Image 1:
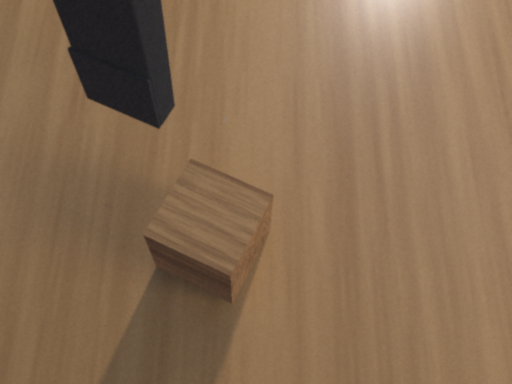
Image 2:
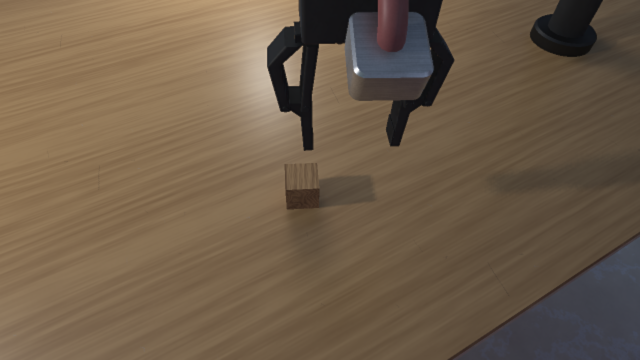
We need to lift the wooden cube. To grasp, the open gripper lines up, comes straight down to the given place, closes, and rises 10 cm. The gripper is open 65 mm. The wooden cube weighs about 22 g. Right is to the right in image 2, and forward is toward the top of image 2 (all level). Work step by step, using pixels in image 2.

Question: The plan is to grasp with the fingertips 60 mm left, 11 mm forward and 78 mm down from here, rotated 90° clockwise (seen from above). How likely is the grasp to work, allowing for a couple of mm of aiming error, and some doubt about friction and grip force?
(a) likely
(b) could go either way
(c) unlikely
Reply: Open fingertips: (283, 161) and (285, 211)
Their height above the table: 19 mm
Way in: clear.
The fingers overlap it by 15 mm from their tips.
Width at the pads: 32 mm
Once gripped, the pads press on it head-on.
Weight: about 22 g
Center of mass: (301, 186), 14 mm horizontally from the middle of where it's gripped
The pads can hold that.
Answer: a
